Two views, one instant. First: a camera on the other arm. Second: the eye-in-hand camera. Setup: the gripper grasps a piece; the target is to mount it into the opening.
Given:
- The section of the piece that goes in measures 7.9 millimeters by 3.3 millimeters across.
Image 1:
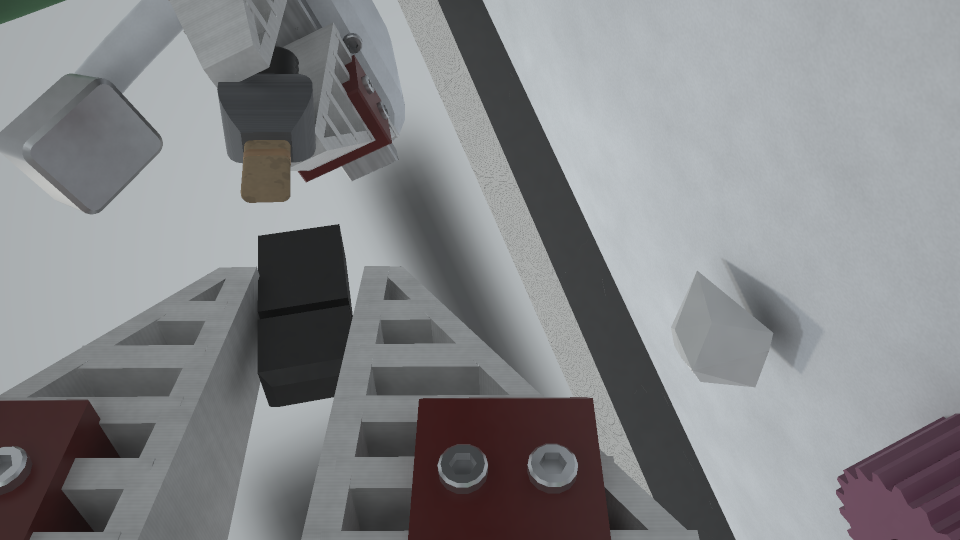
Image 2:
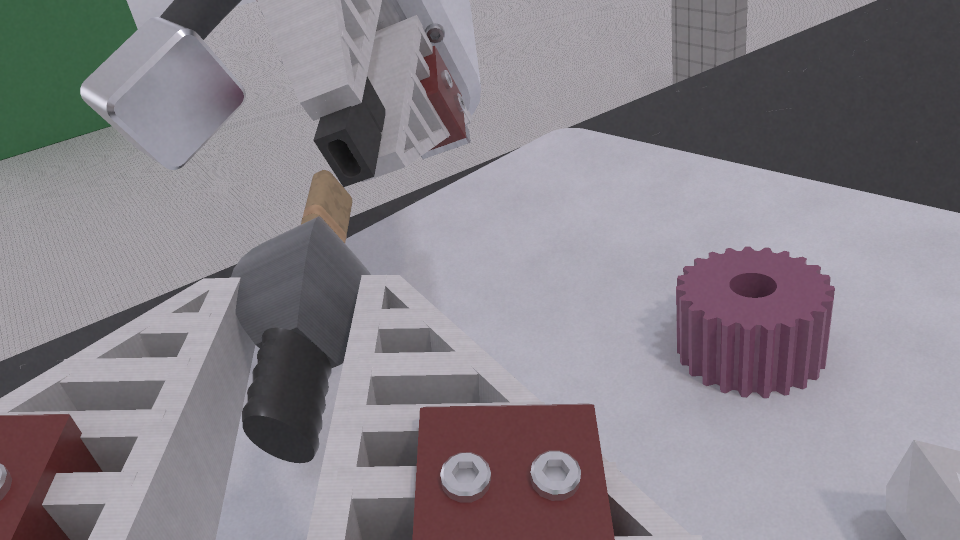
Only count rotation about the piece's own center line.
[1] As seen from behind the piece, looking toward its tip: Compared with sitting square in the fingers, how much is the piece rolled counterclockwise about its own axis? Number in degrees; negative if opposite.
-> +28.0
